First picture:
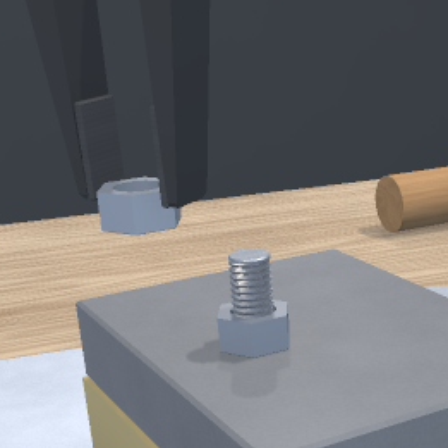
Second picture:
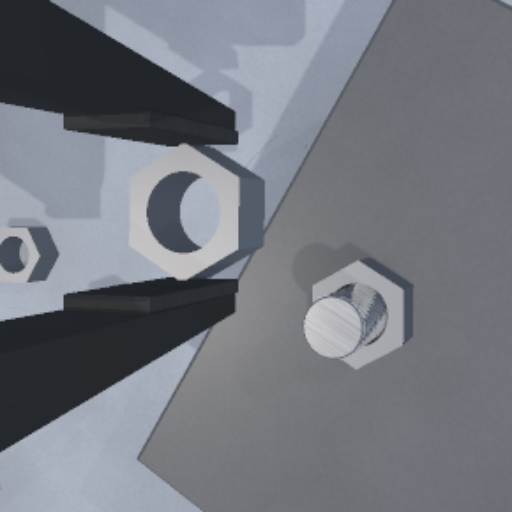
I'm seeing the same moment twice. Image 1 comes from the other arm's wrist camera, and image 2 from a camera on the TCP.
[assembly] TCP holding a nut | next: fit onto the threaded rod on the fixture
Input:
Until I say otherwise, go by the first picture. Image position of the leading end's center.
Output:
(142, 224)

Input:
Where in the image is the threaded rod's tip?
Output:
(249, 254)

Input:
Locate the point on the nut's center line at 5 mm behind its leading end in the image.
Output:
(139, 202)

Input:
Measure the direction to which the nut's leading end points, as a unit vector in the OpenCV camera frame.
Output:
[0.03, 0.91, 0.41]

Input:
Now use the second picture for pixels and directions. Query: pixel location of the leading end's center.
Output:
(213, 212)

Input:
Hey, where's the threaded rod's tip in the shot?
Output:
(332, 327)

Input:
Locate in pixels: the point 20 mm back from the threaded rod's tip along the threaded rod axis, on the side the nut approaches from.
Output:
(281, 354)

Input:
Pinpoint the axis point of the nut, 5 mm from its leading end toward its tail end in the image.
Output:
(196, 212)

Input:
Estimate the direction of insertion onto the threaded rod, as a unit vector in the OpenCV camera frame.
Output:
[0.26, 0.00, 0.97]

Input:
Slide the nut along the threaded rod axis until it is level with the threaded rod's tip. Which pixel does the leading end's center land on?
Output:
(240, 212)

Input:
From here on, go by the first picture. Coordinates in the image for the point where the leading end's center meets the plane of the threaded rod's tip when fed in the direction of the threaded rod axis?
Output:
(147, 264)

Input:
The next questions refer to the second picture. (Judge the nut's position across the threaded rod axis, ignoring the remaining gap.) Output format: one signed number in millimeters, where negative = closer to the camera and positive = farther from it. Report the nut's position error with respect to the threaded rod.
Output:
10.9

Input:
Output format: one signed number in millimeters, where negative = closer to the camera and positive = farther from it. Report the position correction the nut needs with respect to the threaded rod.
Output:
-10.9
